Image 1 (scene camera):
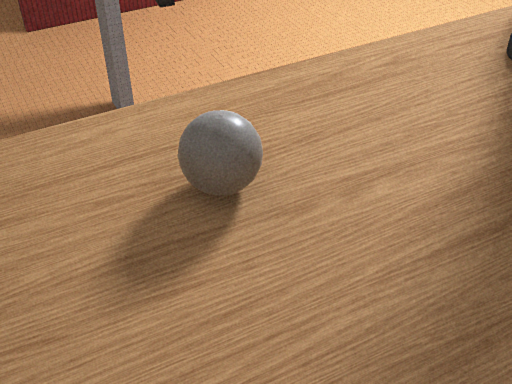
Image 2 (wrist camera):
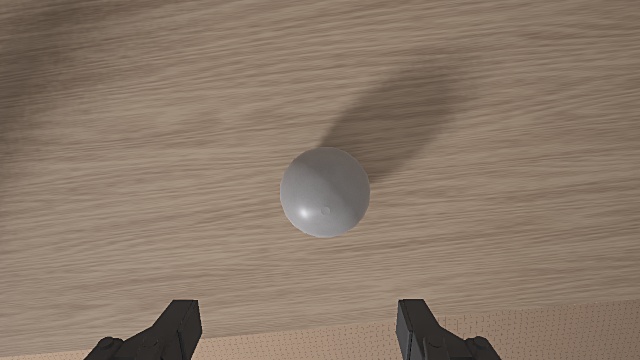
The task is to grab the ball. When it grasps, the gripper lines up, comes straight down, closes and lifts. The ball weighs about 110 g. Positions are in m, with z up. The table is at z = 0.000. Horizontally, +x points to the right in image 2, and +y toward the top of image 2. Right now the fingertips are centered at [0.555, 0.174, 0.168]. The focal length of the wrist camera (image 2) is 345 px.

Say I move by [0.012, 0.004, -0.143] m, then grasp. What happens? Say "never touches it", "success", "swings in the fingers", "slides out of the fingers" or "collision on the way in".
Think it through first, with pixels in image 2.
Open fingertips: [274, 185] and [375, 185]
Their height above the table: 0.025 m
Way in: clear.
The fingers overlap it by 0.045 m from their tips.
Width at the pads: 0.069 m
Once gripped, the pads press on it head-on.
Weight: about 110 g
Center of mass: [325, 192], 0.002 m horizontally from the middle of where it's gripped
The pads can hold that.
Answer: success
